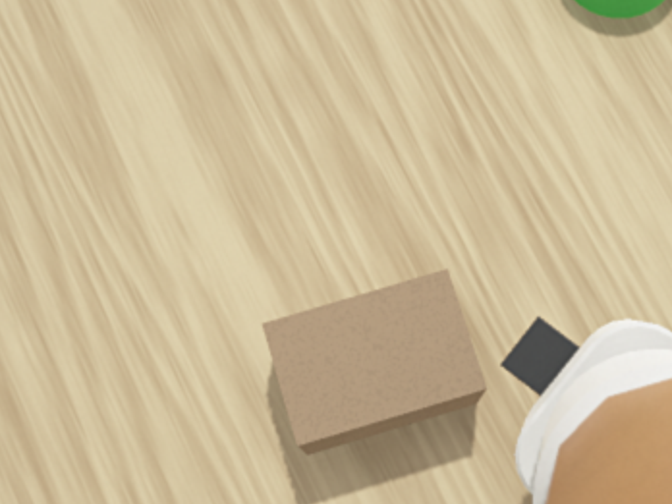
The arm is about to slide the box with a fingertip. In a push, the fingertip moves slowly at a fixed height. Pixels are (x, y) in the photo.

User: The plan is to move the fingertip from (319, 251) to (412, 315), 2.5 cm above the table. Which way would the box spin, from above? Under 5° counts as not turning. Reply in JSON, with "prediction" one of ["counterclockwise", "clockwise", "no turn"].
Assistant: {"prediction": "clockwise"}

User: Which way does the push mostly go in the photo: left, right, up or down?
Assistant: right
